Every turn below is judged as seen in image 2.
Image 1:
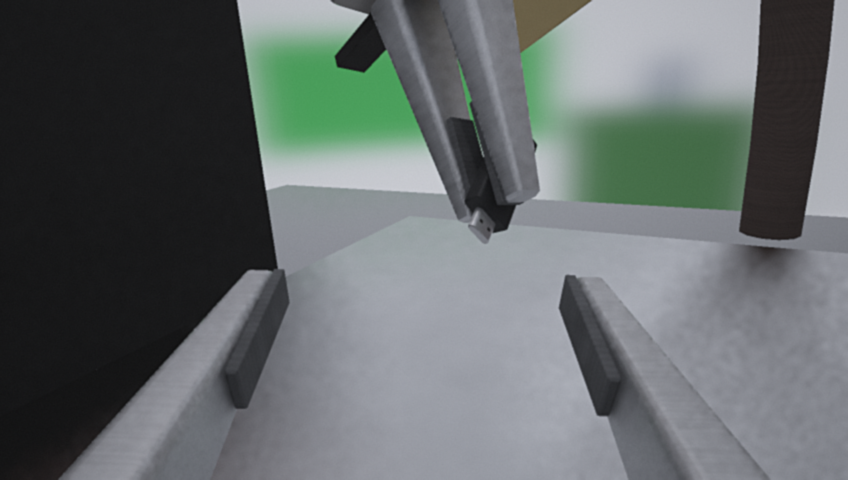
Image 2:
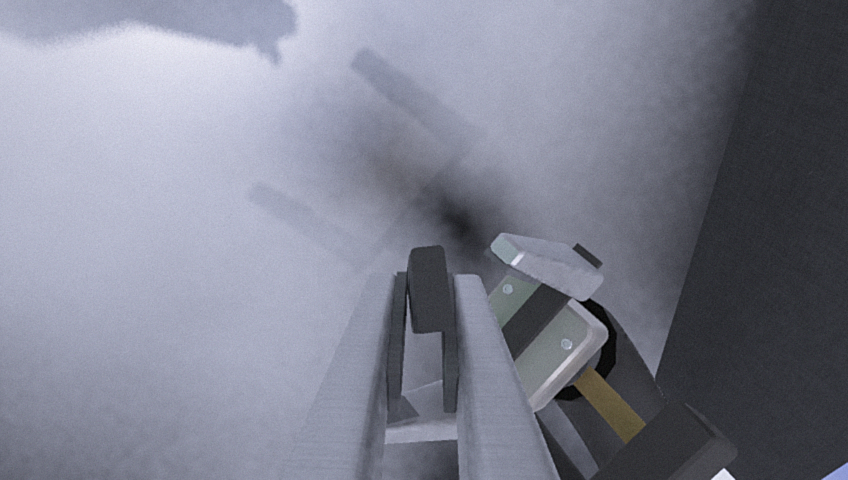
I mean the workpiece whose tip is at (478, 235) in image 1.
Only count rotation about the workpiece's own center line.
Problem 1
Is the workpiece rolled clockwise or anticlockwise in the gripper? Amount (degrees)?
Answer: Anticlockwise, 8°
